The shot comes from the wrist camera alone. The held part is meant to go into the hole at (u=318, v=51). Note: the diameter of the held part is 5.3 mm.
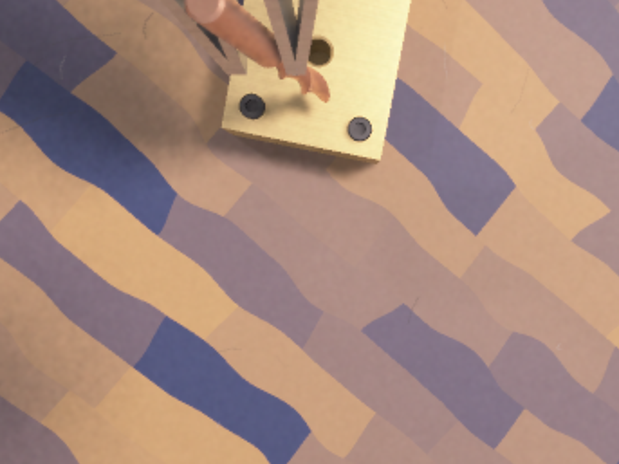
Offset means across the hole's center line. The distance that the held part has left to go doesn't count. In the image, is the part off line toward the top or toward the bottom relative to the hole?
Toward the bottom
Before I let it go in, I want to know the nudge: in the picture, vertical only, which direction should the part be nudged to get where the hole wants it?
Up
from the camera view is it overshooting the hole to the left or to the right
to the right
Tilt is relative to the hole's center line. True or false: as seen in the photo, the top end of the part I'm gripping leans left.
True
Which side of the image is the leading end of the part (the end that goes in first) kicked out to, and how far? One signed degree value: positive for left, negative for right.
-13°
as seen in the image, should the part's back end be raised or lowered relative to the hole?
it should be lowered.
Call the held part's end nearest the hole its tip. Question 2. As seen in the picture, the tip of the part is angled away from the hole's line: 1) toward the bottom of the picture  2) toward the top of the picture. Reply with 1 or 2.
1
